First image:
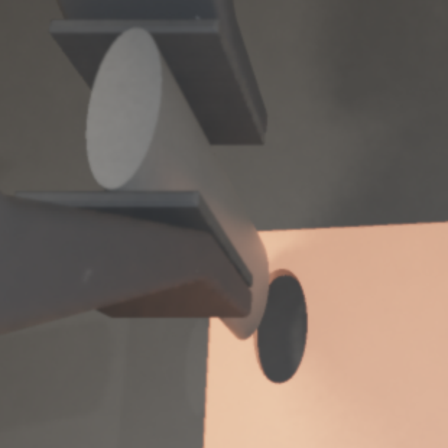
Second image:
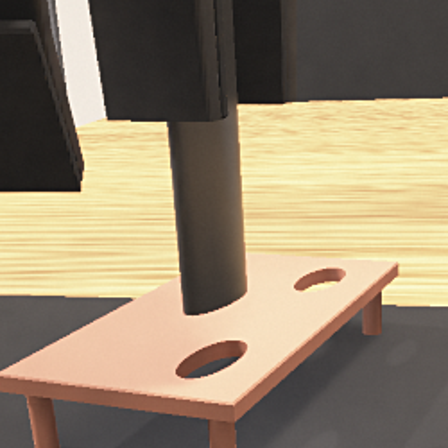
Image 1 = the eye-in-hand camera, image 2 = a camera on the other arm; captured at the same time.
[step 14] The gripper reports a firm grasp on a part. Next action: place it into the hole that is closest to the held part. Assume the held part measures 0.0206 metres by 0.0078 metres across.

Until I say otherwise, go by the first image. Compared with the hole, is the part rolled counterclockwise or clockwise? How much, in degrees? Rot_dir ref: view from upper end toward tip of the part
3° clockwise
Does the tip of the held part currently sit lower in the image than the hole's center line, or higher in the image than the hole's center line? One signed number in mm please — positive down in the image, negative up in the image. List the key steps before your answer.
Tip at [247, 285], hole at [280, 324]
Gap along the axis ≈ 13.1 mm
Pushed straight in, it lands at [262, 307]
Its miss has a component of 17.3 px up in the image
Scale that way ≈ 4.89 px/mm
Offset = 17.3 / 4.89 = 3.5 mm
Answer: -3.5
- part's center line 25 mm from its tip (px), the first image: [210, 232]
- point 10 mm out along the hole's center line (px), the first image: [270, 309]
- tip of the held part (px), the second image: [216, 300]
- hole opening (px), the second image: [212, 358]
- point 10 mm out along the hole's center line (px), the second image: [209, 309]
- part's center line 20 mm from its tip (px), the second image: [208, 190]
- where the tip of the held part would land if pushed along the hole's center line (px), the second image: [221, 366]
